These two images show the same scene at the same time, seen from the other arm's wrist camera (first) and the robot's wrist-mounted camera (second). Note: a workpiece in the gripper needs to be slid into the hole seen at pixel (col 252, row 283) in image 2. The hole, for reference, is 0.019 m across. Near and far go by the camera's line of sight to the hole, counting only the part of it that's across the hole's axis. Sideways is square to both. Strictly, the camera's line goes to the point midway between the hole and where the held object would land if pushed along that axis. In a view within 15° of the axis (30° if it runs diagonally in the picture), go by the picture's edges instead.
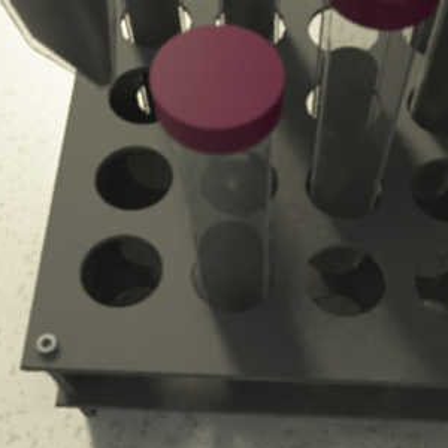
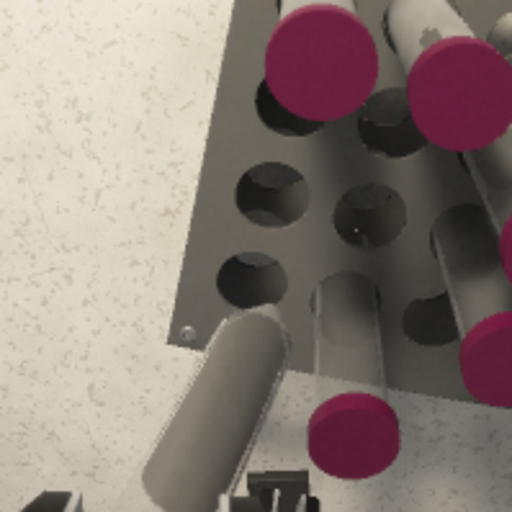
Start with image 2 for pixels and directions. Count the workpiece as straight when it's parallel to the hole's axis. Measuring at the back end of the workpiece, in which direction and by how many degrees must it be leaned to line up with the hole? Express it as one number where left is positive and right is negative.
-11.1°

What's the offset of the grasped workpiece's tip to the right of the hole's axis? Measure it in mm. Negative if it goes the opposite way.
+4.9

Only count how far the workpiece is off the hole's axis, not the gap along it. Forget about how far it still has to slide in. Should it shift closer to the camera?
No
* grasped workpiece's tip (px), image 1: (105, 82)
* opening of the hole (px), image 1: (121, 270)
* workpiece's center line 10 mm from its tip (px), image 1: (81, 38)
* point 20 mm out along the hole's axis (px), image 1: (102, 221)
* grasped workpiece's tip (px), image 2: (270, 311)
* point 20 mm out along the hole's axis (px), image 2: (247, 323)
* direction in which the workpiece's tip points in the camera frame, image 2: [0.29, -0.33, 0.90]
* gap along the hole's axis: 40.3 mm
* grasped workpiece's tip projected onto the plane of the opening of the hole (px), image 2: (276, 231)
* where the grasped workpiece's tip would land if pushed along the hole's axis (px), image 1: (142, 210)

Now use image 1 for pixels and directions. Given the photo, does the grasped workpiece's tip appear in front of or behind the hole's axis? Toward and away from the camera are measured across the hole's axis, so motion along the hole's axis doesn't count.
behind

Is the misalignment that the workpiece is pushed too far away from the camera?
Yes

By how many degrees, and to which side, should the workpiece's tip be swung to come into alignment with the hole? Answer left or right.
10.7 degrees, left
